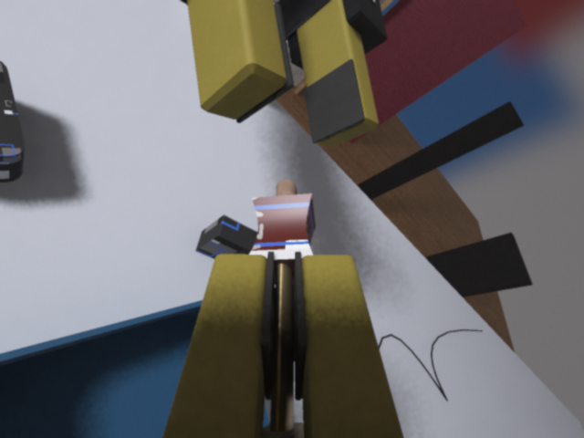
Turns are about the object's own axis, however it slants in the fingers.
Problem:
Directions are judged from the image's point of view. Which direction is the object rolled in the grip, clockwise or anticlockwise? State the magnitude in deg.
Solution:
Anticlockwise, 9°
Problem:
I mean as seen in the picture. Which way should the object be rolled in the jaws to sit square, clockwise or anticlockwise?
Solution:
Clockwise
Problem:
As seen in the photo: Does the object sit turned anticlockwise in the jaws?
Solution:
Yes
